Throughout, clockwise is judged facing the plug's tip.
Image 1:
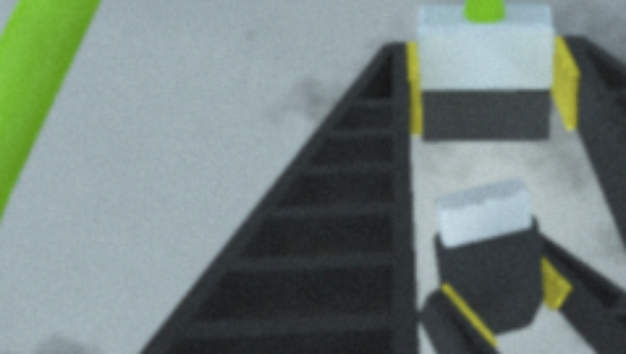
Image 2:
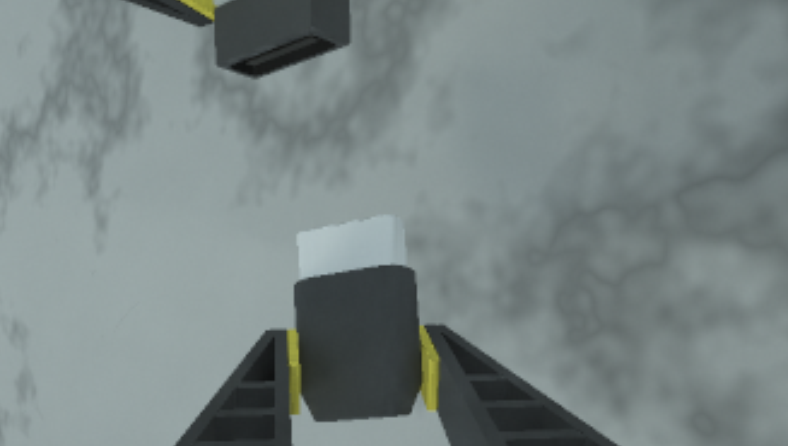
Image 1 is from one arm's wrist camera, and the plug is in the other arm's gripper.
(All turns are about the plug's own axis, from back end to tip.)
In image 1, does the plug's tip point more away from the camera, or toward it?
toward
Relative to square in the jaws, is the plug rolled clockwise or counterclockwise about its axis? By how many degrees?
29° clockwise
